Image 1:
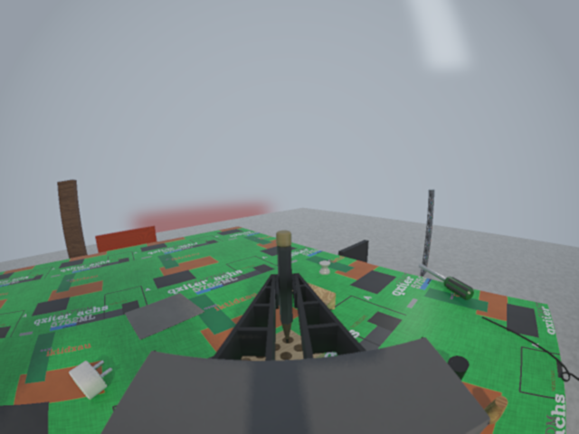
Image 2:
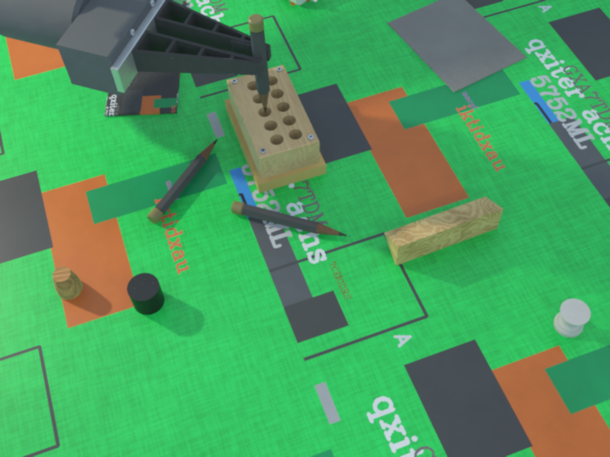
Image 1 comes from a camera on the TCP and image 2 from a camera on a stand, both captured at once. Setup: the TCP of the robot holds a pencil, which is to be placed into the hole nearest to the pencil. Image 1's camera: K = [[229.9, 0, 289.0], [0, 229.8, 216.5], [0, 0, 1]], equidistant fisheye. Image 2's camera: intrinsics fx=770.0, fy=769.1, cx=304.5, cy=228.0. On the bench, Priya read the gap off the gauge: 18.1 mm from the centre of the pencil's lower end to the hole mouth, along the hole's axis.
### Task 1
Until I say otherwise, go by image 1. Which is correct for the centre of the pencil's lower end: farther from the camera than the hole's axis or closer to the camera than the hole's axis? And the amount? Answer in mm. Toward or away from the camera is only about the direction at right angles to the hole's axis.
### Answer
Closer, 3 mm
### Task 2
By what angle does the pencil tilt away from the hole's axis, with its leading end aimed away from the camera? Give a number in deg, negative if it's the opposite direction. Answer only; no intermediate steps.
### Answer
0
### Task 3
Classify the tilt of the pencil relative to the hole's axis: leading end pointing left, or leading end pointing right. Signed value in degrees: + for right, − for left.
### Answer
-1
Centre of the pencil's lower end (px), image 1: [287, 343]
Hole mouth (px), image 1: [286, 355]
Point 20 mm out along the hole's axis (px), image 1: [285, 339]
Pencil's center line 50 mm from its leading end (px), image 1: [285, 293]
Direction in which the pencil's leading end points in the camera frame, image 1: [0.02, 0.98, 0.18]
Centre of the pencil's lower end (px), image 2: [265, 111]
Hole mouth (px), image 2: [270, 125]
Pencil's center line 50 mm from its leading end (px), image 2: [260, 67]
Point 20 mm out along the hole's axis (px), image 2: [269, 109]
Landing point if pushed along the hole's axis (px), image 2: [267, 126]
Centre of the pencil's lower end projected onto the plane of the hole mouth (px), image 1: [288, 357]
